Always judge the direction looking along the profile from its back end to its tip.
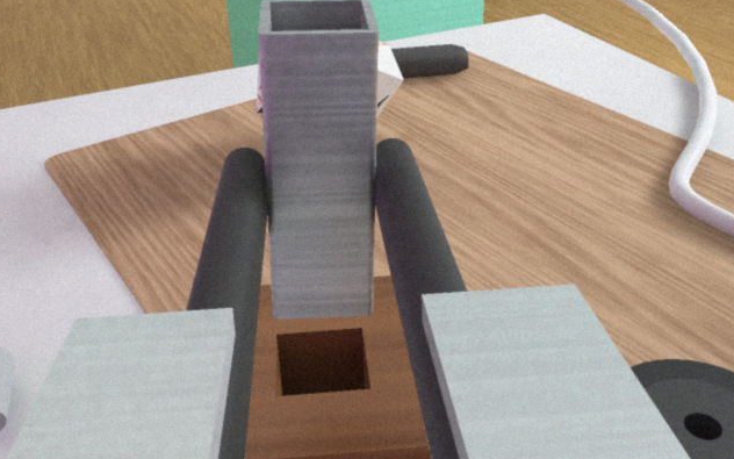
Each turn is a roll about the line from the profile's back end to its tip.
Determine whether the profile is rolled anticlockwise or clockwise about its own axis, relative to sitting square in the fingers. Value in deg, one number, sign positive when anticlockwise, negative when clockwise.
0
